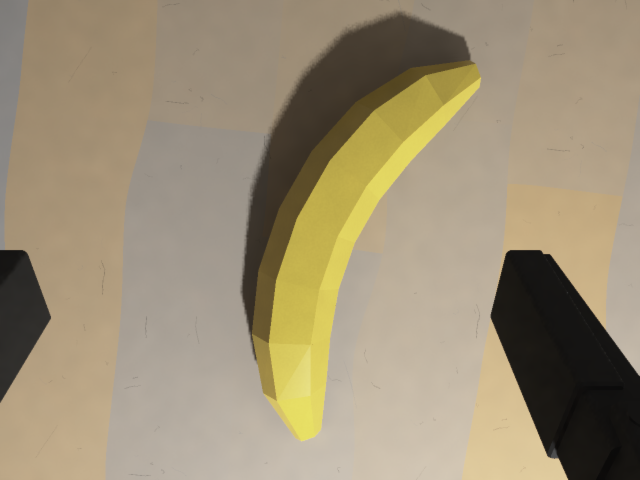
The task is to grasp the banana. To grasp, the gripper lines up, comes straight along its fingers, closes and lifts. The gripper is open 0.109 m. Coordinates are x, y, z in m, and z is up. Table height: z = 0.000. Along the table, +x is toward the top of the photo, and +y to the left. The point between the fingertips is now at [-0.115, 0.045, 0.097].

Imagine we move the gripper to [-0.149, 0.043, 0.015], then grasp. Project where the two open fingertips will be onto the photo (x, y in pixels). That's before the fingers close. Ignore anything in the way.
[155, 340] and [429, 339]

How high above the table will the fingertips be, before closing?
0.015 m

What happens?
It's held firmly, and lifts cleanly.

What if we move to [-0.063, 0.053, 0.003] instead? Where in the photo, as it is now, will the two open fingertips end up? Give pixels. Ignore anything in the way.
[134, 125] and [400, 126]

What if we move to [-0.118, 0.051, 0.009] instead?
[137, 261] and [407, 261]
